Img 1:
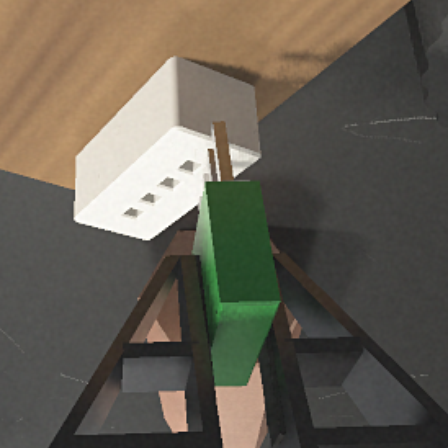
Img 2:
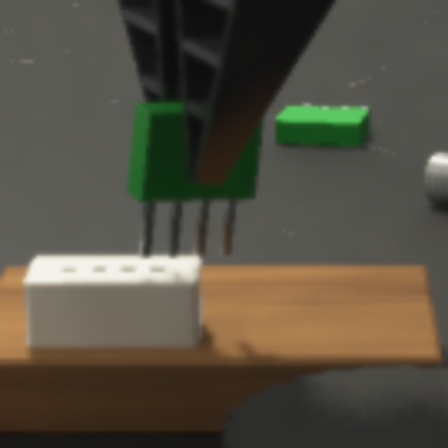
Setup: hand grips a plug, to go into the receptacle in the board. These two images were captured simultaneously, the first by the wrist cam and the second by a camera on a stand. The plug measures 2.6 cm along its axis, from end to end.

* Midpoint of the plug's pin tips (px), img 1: (210, 164)
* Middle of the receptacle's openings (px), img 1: (160, 192)
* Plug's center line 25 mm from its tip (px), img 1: (234, 340)
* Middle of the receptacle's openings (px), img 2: (113, 268)
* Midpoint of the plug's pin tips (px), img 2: (185, 256)
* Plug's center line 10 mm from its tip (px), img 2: (190, 200)
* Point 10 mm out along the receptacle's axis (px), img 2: (111, 212)
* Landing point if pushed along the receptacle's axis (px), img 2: (185, 268)
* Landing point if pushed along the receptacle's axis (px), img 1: (209, 151)
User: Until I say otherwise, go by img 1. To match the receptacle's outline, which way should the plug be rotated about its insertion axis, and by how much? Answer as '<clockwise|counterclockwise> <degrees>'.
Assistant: clockwise 28
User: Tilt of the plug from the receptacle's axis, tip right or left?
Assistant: Left
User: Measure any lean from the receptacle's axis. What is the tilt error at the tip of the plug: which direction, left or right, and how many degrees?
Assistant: Left, 3°
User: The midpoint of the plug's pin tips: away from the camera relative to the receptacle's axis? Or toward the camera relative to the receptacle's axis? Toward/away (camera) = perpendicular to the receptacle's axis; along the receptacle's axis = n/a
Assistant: Toward
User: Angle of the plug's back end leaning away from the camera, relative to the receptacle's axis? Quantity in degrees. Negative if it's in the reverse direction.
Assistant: -6
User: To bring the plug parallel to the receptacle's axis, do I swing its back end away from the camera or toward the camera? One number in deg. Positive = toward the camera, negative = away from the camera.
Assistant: -6
